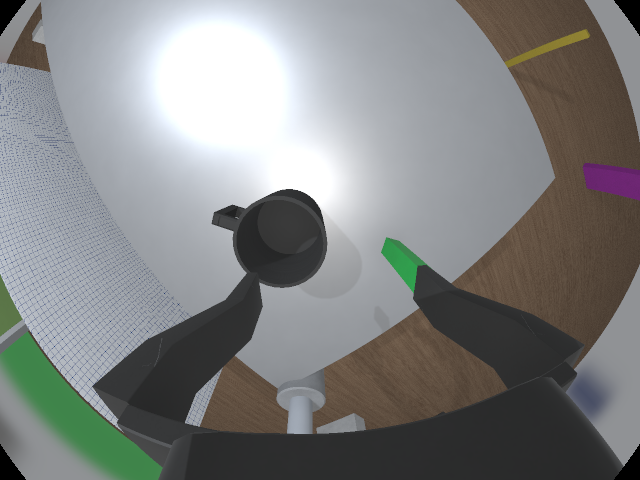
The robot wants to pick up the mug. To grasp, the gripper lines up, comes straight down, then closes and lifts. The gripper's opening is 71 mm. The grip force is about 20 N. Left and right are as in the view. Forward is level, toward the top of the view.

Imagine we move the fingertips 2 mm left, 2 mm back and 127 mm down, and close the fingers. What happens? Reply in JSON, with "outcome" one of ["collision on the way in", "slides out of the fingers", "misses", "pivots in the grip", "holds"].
{"outcome": "holds"}

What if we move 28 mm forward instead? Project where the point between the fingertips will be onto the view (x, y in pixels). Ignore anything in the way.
[342, 226]

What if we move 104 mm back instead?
[333, 416]

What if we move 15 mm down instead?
[337, 274]

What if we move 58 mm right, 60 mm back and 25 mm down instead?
[415, 343]

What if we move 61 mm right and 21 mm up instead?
[482, 301]

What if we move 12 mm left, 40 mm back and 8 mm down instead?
[314, 345]

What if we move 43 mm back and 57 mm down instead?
[330, 303]

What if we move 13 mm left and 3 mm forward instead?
[309, 283]
